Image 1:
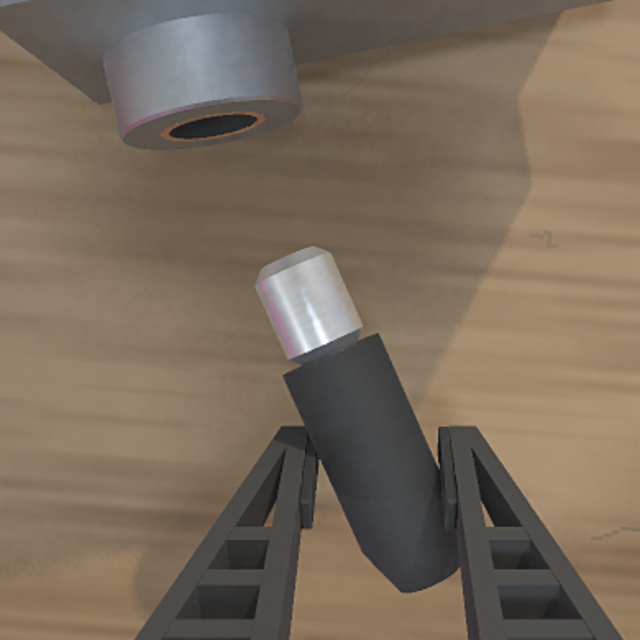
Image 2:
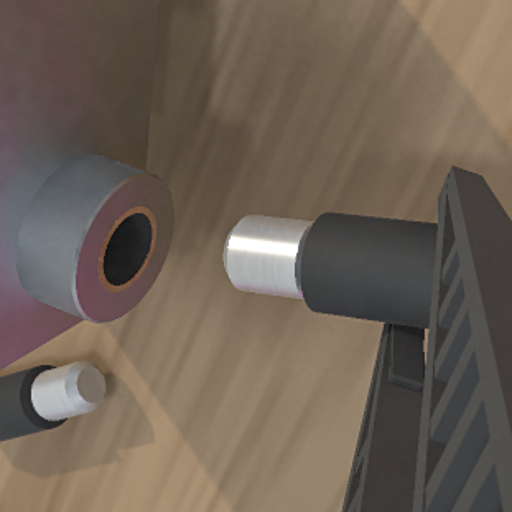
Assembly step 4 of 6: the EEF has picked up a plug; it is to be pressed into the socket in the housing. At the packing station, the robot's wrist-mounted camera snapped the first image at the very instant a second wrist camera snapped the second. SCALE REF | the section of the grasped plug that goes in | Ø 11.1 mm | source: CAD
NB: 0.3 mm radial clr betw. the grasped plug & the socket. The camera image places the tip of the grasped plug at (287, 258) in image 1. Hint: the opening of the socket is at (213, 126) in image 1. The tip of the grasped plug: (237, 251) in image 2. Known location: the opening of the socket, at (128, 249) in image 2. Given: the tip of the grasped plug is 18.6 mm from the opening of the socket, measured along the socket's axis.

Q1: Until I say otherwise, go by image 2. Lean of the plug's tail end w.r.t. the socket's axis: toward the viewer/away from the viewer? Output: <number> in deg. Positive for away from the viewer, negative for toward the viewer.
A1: -6
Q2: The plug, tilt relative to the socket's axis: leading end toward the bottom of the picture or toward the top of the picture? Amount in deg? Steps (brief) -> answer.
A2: Leading end at (237, 251)
20 mm back along its center line: (362, 267)
If it were straight, that would be at (360, 296)
The difference has a component of 27.9 px toward the top of the picture
At about 7.23 px/mm, that's 27.9 / 7.23 = 3.9 mm
Its tail end leans asin(3.9 / 20) = 11° that way, so its leading end points toward the bottom of the picture
So: down, 11°
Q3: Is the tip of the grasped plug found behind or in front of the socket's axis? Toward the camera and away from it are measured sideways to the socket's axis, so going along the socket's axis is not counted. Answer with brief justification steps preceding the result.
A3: Image 2: leading end at (237, 251), socket at (128, 249)
Image 1: leading end at (287, 258), socket at (213, 126)
Let g be the gap along the axis, d the offset away from image 2's camera, and s the offset downward in image 2
s ≈ -5.3 mm
In image 2 it looks 14.3 mm out along the axis: 0.85 g + 0.52 d + 0.01 s = 14.3
In image 1 it looks 6.1 mm across the axis (right is positive): -0.41 d - 0.91 s = 6.1
Solving: g = 18.8 mm, d = -3.1 mm
So: in front
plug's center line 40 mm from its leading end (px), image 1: (408, 528)
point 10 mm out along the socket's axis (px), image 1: (229, 202)
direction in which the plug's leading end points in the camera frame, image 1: [-0.40, -0.91, -0.09]
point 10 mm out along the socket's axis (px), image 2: (183, 270)
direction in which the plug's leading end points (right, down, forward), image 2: [-0.94, -0.09, 0.34]
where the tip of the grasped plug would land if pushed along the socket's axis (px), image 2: (132, 212)
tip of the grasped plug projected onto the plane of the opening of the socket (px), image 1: (258, 118)
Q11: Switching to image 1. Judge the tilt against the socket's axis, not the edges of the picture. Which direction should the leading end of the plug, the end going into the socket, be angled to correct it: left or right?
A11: right
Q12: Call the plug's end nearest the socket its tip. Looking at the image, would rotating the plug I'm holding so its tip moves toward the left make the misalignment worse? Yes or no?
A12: Yes
